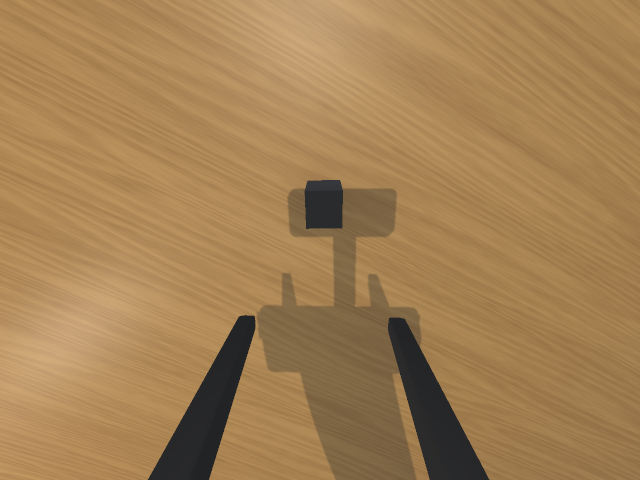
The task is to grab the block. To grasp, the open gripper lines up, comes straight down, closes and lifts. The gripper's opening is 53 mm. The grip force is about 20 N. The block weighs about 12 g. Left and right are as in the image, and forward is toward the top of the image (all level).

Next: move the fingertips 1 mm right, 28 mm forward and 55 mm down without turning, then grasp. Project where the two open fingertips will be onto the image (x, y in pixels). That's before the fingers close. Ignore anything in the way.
(274, 213) and (373, 214)

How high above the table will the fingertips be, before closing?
33 mm

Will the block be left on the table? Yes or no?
Yes

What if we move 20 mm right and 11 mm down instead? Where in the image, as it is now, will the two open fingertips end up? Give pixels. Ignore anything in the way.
(306, 305) and (429, 307)

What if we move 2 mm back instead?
(255, 325) and (387, 327)

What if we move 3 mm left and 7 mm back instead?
(250, 335) and (380, 337)

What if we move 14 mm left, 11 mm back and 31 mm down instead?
(243, 299) and (347, 300)

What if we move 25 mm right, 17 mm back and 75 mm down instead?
(320, 270) and (400, 272)

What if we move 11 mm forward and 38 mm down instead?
(269, 255) and (375, 256)

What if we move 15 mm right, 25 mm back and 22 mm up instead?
(288, 417) and (435, 420)
